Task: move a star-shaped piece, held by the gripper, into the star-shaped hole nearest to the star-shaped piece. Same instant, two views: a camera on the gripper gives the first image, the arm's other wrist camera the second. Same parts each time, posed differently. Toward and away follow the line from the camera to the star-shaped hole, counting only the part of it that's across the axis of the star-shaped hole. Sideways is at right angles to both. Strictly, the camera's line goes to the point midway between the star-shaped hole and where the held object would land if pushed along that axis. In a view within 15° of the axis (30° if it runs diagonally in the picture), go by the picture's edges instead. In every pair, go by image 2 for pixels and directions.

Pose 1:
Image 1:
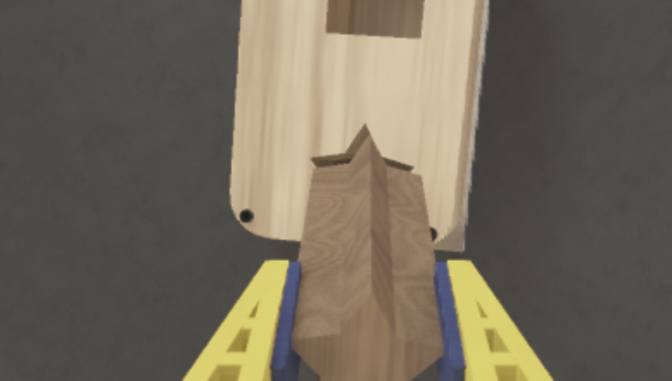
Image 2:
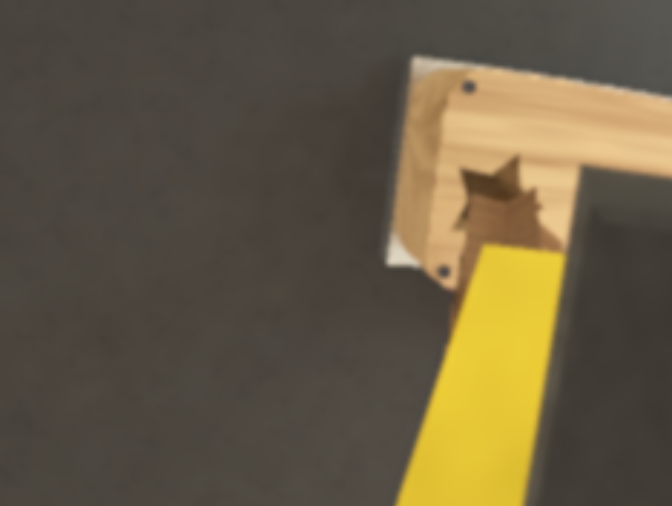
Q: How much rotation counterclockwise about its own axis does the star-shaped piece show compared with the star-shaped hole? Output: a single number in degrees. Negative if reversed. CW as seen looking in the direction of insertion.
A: 0

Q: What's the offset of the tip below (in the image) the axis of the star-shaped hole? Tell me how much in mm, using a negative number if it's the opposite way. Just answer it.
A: +5

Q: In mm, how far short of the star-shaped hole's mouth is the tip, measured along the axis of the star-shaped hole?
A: 16 mm

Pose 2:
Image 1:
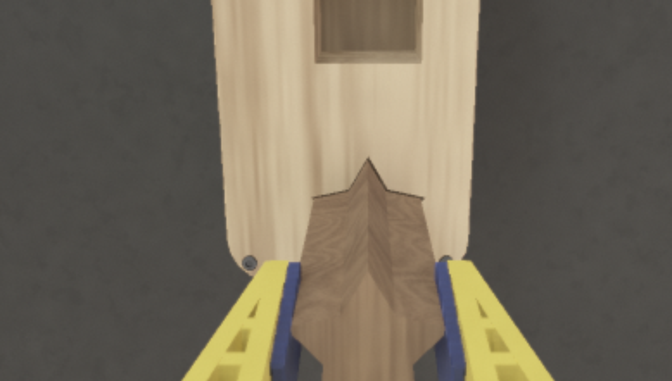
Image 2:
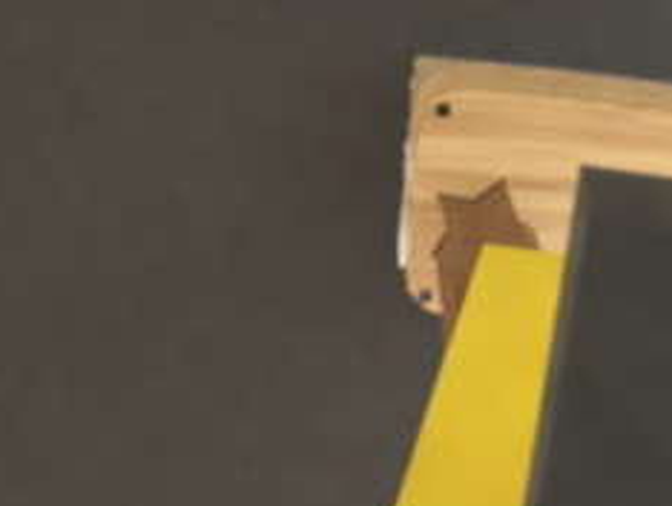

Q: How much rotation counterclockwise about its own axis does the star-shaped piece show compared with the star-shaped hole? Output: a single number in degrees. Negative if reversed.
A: 0

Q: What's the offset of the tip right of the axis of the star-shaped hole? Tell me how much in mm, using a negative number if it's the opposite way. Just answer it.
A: 0

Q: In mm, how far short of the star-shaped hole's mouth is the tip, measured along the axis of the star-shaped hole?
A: 1 mm

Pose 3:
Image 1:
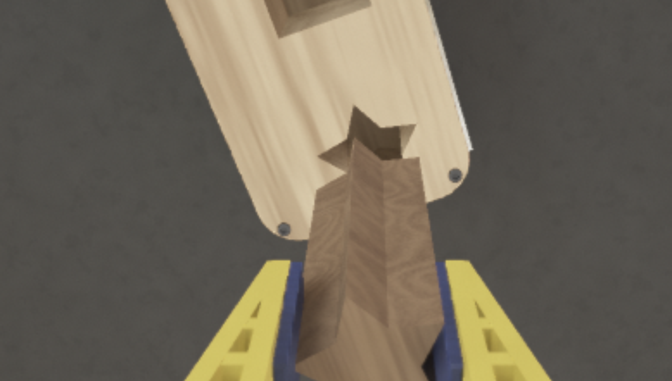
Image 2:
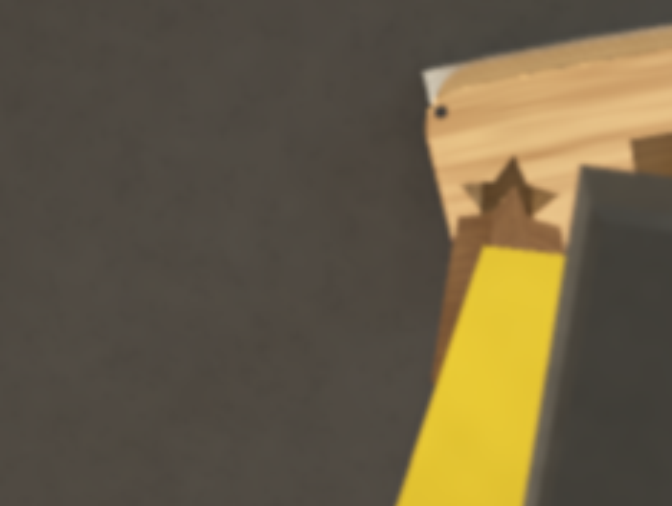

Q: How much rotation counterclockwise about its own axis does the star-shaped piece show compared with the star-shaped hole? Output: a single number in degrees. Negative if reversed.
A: 0

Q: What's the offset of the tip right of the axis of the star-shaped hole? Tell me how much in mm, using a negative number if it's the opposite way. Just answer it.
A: 0

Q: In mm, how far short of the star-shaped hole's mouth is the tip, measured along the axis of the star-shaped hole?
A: 25 mm
